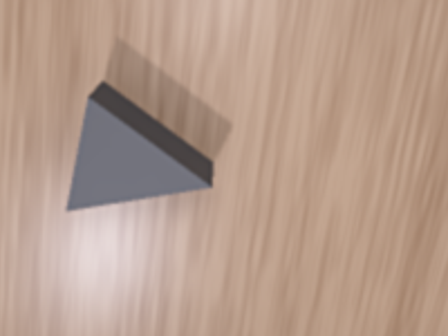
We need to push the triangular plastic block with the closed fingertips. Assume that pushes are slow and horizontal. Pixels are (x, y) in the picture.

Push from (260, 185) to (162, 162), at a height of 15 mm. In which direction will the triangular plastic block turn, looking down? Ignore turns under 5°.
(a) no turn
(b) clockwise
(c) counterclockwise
a
